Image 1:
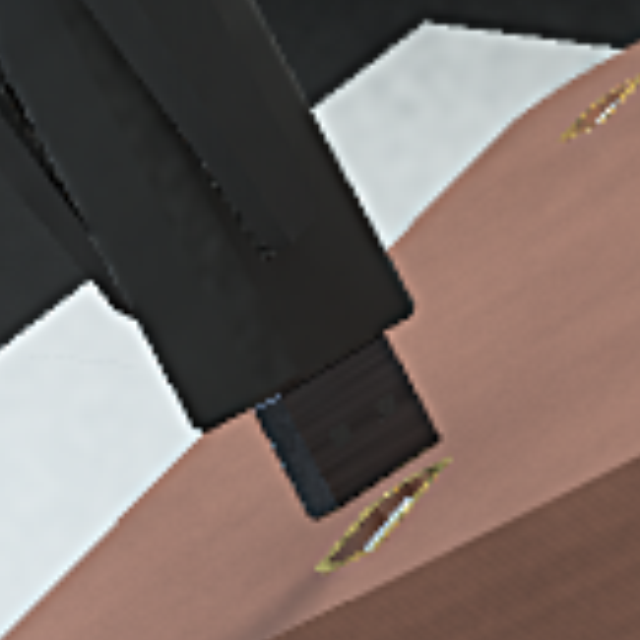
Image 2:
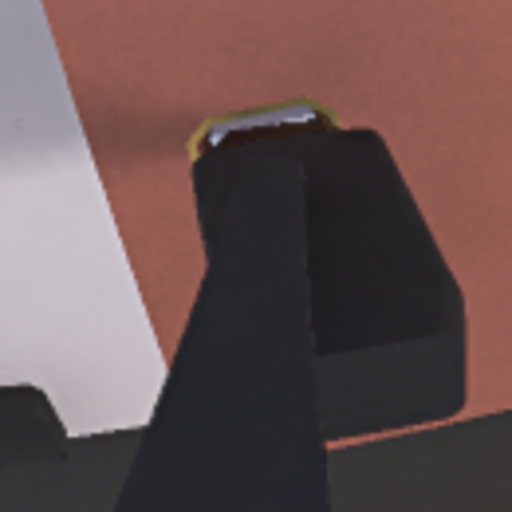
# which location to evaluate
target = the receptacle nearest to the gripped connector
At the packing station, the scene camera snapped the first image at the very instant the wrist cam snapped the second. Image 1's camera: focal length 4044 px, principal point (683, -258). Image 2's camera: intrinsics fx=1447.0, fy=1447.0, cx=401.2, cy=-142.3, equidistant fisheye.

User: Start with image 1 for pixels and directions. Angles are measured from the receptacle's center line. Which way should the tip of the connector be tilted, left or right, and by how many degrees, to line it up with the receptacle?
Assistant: Right, 4 degrees

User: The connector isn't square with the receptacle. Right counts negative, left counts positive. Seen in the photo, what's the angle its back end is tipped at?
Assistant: -4°

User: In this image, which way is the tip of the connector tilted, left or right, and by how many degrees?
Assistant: Left, 4 degrees

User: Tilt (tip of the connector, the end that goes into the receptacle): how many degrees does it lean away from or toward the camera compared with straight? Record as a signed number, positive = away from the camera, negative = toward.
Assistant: -6°

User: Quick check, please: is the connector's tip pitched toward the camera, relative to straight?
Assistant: Yes

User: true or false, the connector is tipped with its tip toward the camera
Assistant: true

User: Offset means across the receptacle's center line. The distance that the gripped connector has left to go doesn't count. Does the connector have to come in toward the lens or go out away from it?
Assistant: in

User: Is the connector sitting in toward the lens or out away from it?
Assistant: out

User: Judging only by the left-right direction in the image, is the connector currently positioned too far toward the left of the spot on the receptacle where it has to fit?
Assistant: No
